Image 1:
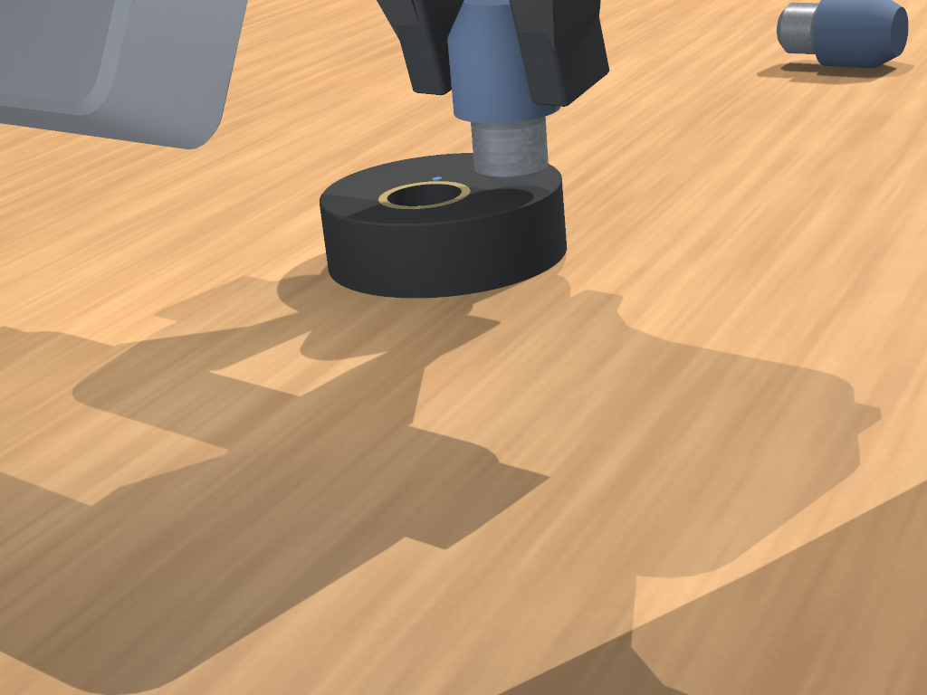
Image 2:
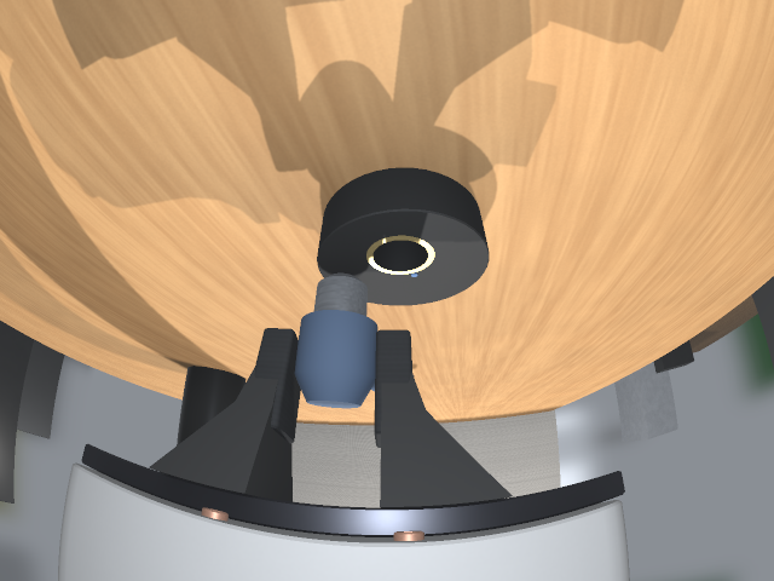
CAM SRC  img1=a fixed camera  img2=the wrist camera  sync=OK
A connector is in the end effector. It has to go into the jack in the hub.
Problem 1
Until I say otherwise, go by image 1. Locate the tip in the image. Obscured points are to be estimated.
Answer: (512, 176)
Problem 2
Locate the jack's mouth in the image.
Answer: (424, 194)
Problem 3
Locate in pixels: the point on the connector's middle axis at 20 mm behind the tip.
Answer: (505, 79)
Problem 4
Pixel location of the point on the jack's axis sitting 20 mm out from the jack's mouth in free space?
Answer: (414, 100)
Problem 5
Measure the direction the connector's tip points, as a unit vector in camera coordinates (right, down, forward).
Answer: [0.08, 0.92, 0.38]
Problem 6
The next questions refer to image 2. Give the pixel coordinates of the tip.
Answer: (343, 282)
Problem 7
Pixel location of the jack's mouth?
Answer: (400, 256)
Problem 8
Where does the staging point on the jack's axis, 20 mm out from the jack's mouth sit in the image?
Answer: (402, 323)
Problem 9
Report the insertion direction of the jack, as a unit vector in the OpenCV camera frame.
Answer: [0.00, -0.88, 0.47]
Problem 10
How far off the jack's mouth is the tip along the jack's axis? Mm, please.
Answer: 3.4 mm
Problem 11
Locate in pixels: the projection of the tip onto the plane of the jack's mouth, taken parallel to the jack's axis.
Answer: (343, 272)
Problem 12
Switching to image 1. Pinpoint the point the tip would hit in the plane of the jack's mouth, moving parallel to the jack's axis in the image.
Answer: (513, 192)
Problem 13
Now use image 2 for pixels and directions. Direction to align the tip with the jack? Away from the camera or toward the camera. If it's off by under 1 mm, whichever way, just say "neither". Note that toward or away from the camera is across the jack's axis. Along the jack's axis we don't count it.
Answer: toward
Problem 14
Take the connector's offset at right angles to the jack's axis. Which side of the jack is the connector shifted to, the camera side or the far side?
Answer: The far side, 9.3 mm.
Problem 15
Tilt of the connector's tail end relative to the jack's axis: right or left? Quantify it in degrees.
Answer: 1° left
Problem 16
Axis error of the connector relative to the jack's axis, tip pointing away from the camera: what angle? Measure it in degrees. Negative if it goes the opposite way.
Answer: 0
